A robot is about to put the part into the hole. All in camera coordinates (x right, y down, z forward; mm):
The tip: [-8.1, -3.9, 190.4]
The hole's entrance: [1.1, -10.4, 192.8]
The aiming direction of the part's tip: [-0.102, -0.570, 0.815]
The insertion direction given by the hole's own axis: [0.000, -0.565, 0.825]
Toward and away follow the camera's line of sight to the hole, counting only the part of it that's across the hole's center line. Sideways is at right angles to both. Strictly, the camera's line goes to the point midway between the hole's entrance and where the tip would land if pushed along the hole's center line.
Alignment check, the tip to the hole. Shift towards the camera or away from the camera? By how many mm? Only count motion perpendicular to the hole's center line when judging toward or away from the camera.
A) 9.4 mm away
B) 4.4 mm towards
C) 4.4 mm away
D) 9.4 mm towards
B
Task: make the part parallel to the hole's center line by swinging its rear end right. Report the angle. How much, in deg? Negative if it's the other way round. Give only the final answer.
-6
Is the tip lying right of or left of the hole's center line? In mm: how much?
Left, 9.1 mm
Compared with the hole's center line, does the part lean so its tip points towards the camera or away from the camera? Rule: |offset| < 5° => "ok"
ok
